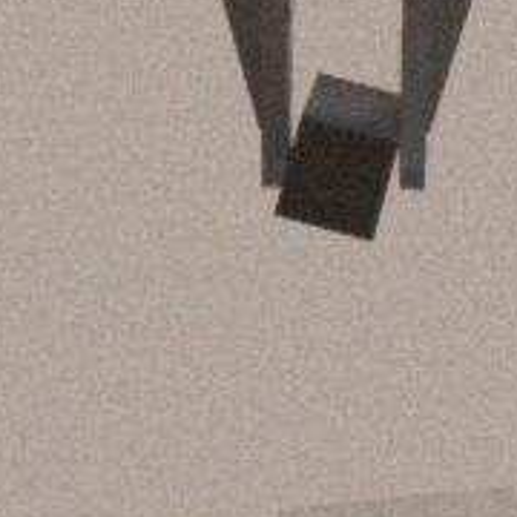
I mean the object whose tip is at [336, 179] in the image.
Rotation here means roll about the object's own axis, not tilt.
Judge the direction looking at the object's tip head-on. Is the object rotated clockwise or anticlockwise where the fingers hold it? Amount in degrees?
Clockwise, 14 degrees
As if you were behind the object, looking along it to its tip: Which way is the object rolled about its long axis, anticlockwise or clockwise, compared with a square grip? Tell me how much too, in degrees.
Anticlockwise, 14 degrees
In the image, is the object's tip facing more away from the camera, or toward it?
Toward
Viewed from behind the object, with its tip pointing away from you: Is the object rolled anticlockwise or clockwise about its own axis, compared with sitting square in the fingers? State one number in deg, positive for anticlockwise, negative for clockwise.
14
